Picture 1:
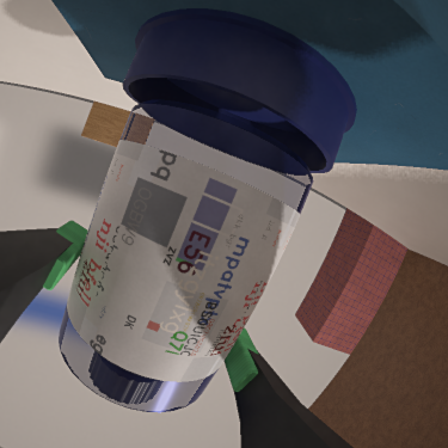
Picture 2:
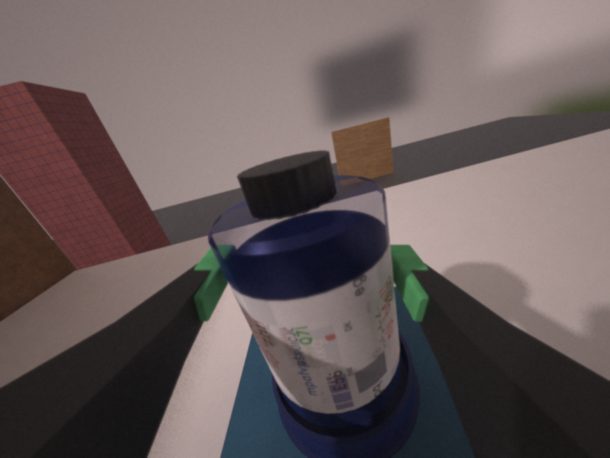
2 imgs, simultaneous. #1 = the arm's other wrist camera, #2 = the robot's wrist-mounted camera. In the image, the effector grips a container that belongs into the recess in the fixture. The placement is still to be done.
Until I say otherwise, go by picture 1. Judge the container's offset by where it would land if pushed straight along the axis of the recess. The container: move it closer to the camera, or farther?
Farther
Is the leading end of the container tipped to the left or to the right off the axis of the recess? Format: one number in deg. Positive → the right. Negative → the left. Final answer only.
0
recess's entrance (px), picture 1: [226, 127]
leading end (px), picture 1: [224, 139]
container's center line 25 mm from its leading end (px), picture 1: [193, 217]
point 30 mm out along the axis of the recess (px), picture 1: [190, 217]
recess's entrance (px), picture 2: [338, 356]
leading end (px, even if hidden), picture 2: [337, 357]
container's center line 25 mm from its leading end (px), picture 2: [326, 319]
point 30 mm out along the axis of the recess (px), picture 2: [326, 311]
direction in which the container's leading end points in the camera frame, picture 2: [0.23, 0.87, 0.43]
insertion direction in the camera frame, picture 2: [0.23, 0.88, 0.42]
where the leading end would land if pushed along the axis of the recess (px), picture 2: [338, 363]
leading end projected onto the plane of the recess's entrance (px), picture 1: [230, 126]
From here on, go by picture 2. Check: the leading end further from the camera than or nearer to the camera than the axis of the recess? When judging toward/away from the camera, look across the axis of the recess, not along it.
nearer
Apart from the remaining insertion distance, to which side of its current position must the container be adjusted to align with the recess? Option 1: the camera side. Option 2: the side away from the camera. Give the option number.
2
